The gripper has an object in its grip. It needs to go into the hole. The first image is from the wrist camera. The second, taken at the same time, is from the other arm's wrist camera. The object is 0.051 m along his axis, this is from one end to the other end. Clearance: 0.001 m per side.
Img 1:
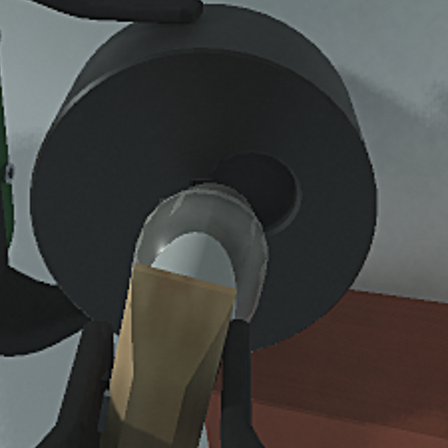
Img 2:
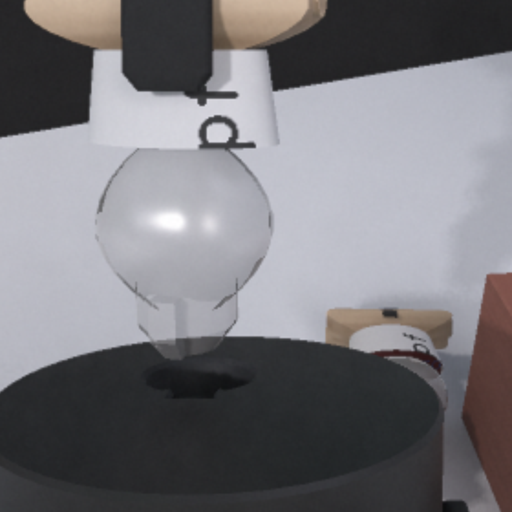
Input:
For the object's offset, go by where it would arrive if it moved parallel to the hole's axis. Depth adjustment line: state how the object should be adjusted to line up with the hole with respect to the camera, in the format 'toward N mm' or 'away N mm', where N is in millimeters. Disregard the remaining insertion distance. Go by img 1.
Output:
away 0.6 mm

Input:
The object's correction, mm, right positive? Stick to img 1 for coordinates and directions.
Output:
5.9 mm

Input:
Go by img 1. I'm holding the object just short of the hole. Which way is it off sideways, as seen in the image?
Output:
Left.

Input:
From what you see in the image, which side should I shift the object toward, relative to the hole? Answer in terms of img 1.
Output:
The right

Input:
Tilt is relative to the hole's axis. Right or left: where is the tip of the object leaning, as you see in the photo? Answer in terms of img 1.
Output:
right

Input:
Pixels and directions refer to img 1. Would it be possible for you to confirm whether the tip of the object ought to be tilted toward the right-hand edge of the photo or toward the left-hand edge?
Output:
It ought to be tilted toward the left-hand edge.

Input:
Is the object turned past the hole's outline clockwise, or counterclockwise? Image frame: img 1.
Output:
clockwise
